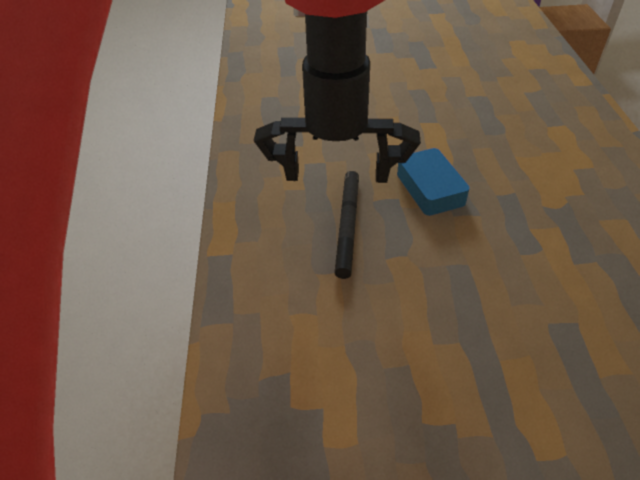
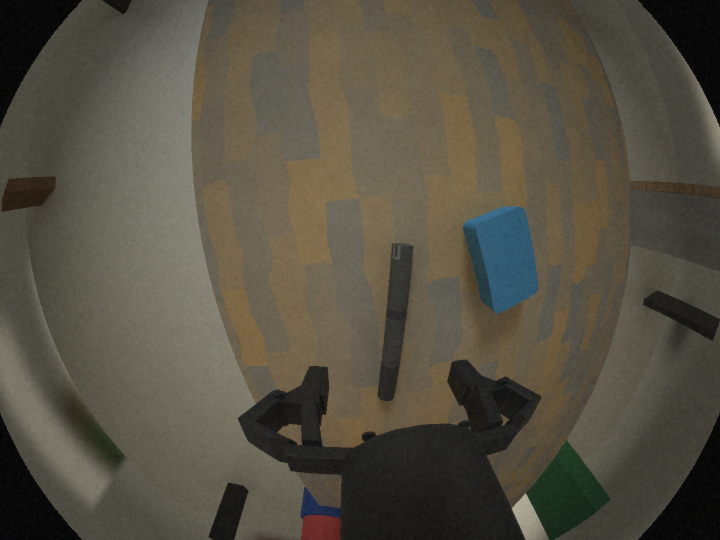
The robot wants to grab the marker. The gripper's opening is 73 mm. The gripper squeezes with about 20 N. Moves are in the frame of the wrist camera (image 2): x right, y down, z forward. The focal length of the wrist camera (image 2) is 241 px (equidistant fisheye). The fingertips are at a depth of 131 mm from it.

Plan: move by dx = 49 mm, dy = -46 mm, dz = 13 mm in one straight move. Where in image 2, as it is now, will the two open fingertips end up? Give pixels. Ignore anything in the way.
[410, 296] and [508, 293]

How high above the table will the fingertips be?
43 mm

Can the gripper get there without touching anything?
Yes
